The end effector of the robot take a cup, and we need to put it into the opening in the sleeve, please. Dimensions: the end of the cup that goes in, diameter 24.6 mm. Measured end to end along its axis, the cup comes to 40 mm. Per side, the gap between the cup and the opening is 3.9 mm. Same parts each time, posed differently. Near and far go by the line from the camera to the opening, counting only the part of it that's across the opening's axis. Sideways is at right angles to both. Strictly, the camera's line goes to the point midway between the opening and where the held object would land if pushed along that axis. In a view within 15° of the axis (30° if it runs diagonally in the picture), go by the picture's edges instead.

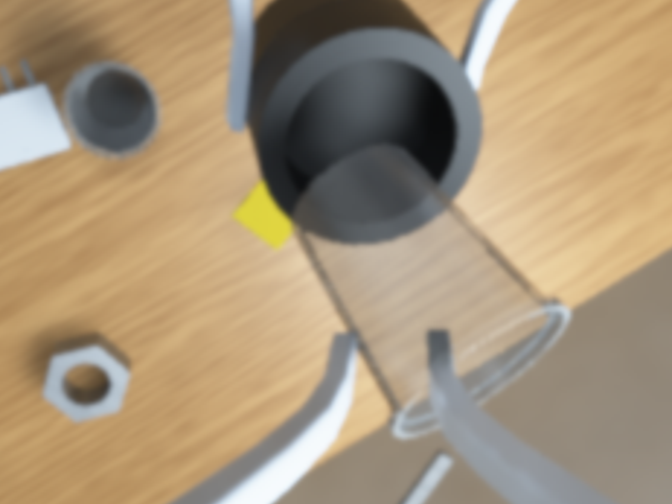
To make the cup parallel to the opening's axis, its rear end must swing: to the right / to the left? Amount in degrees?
Left, 10°
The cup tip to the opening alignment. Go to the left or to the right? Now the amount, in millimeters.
Right, 7.4 mm

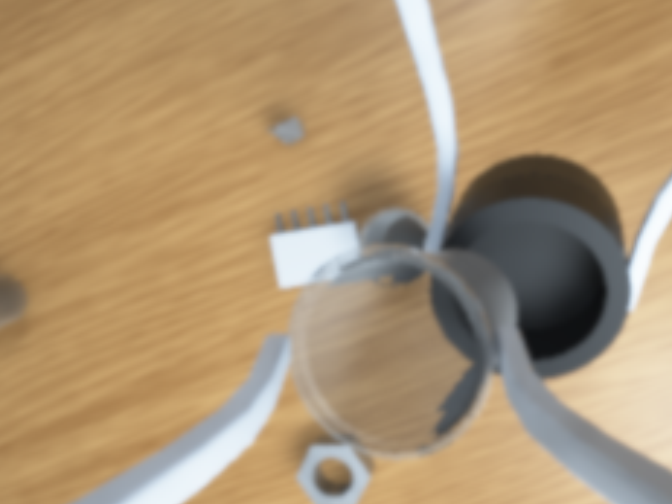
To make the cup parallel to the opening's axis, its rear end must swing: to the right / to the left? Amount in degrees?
Right, 12°
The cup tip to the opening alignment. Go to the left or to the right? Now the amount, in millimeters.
Right, 13.9 mm

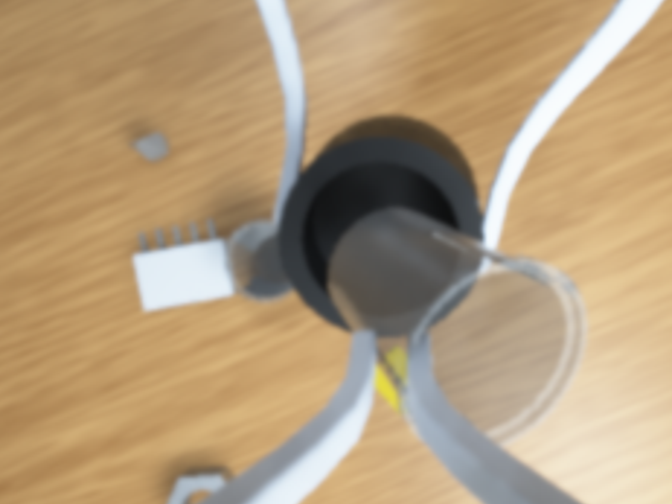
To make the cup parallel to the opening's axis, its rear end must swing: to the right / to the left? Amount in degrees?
Left, 30°
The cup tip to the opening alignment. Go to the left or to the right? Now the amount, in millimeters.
Left, 2.4 mm

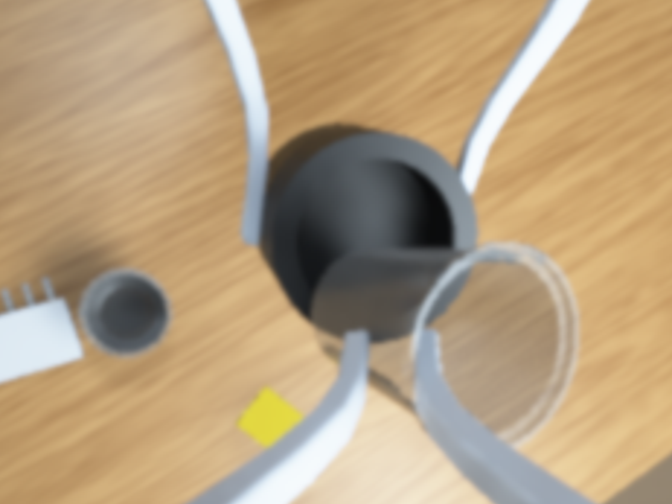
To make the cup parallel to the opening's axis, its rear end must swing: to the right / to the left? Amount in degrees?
Left, 17°
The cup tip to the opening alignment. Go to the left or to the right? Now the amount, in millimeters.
Right, 3.2 mm

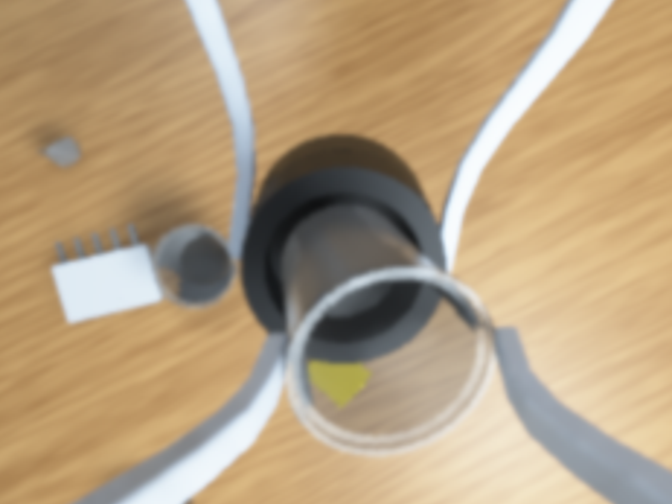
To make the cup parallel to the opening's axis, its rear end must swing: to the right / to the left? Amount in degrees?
Left, 10°
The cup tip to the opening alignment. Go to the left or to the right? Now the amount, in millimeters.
Right, 0.1 mm

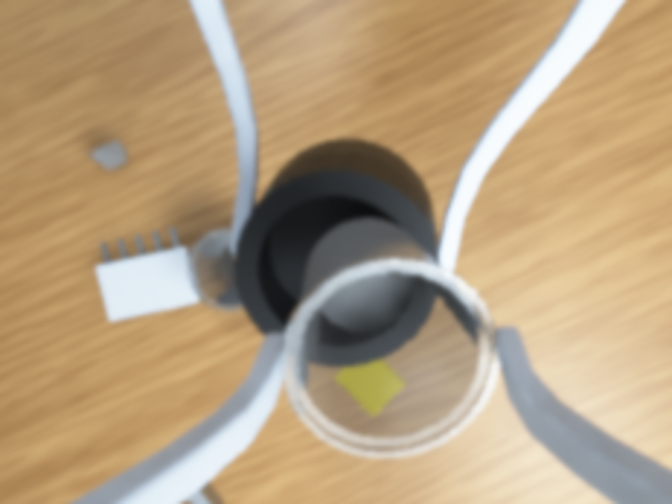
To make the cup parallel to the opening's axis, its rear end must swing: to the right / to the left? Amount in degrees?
Left, 8°
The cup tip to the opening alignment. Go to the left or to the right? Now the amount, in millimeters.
Left, 6.1 mm

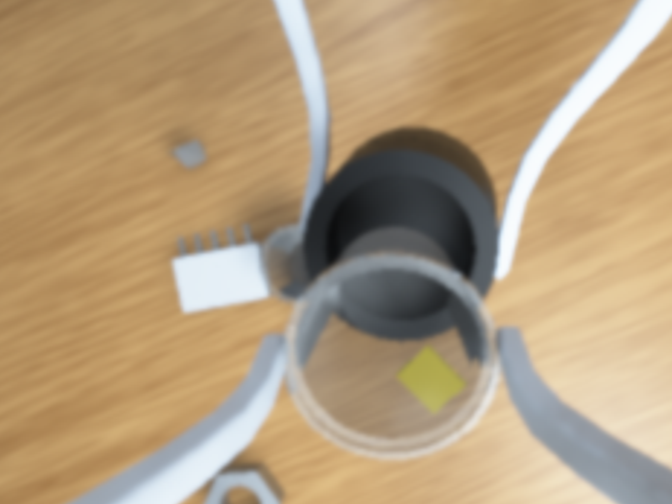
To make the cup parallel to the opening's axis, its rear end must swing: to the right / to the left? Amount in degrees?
Left, 4°
